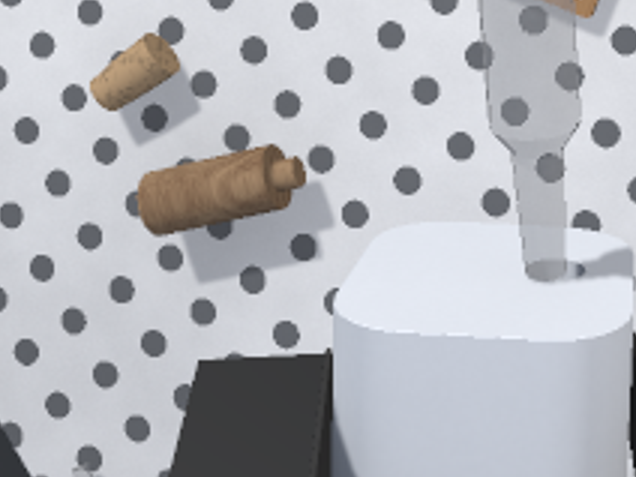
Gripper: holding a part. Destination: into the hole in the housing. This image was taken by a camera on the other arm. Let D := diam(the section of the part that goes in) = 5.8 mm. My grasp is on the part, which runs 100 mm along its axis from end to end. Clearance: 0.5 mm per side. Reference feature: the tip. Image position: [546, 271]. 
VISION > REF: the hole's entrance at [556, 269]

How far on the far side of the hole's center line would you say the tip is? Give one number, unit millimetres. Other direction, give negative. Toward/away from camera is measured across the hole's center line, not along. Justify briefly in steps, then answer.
Tip at [546, 271], hole at [556, 269]
Gap along the axis ≈ 0.5 mm
Pushed straight in, it lands at [545, 275]
Its miss has a component of 6.8 px to the near side
Scale that way ≈ 3.18 px/mm
Offset = 6.8 / 3.18 = 2.1 mm
=> -2.1
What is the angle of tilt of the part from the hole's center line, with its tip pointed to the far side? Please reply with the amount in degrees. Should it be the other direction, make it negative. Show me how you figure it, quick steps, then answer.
If it were straight, the part would be seen about 69° from end-on
It's seen about 62° from end-on
Its back end leans 69 - 62 = 7° to the near side, so its tip points to the far side
=> 7
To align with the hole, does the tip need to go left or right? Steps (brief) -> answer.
Tip at [546, 271], hole at [556, 269]
Gap along the axis ≈ 0.5 mm
Pushed straight in, it lands at [545, 275]
Its miss has a component of 10.1 px left
Scale that way ≈ 8.82 px/mm
Offset = 10.1 / 8.82 = 1.1 mm
=> Right
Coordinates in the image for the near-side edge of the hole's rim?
[556, 280]
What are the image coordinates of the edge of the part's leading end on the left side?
[525, 272]
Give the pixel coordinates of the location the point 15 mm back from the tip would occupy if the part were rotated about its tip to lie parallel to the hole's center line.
[550, 141]
